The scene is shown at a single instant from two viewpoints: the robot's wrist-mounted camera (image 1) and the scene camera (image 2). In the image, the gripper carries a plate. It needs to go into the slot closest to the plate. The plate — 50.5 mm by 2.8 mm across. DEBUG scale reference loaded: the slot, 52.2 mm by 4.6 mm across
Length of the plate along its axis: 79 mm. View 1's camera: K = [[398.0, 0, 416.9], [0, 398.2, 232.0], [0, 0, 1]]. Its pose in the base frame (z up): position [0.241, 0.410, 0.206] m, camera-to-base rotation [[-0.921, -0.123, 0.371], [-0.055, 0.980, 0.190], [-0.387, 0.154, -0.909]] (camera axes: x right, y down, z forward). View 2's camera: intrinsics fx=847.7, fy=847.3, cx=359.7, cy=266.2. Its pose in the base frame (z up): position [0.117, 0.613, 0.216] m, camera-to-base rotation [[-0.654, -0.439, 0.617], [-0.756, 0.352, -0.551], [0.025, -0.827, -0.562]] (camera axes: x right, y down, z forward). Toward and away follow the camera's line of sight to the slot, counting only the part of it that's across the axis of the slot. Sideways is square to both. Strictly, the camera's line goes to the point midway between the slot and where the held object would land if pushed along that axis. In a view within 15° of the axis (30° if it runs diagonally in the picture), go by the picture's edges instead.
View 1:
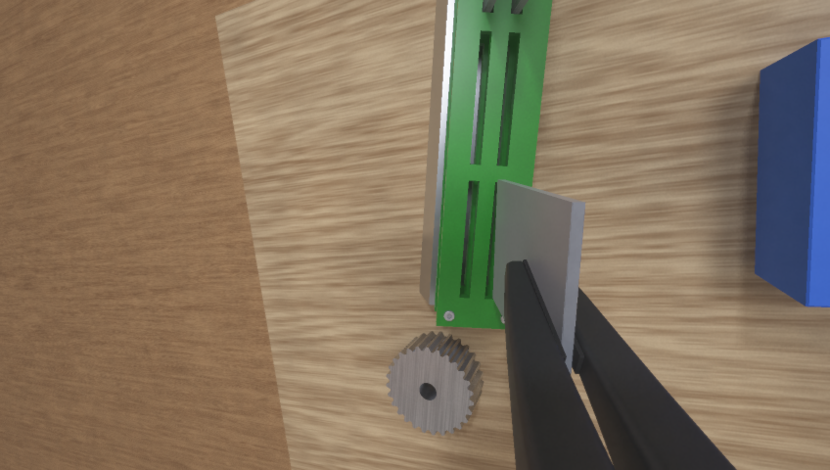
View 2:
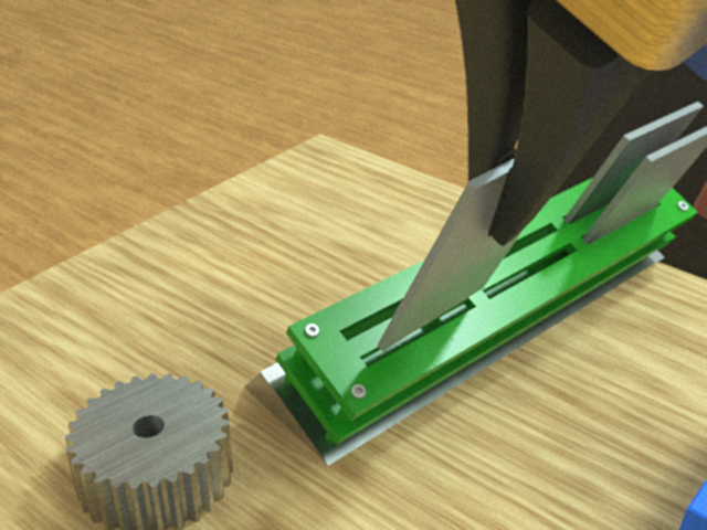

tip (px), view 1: (498, 240)
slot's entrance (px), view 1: (495, 242)
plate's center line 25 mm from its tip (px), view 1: (512, 255)
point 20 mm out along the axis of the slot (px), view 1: (505, 253)
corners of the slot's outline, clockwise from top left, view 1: (495, 181), (506, 182), (494, 299), (484, 298)
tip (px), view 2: (432, 315)
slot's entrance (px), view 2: (420, 330)
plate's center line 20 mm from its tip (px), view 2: (454, 281)
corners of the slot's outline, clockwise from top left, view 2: (359, 356), (468, 297), (476, 306), (367, 367)
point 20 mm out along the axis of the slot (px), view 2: (441, 297)
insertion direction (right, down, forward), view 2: [-0.28, 0.59, 0.76]
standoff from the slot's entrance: 0.74 cm
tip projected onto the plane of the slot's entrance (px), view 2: (425, 327)
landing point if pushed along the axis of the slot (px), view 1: (494, 236)

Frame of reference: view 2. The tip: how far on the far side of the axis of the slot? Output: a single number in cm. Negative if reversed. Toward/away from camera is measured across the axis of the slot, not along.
0.23

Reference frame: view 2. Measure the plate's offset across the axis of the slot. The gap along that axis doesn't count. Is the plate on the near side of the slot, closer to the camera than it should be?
No

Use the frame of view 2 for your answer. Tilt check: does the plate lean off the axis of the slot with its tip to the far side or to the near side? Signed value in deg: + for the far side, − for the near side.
0

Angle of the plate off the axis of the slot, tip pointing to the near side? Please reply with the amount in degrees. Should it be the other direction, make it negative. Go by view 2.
0

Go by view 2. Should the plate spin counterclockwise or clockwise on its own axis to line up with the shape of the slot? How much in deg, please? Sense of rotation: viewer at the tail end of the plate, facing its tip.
clockwise, 3°

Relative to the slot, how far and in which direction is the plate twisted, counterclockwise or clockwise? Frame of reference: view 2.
It's twisted 3° counterclockwise.
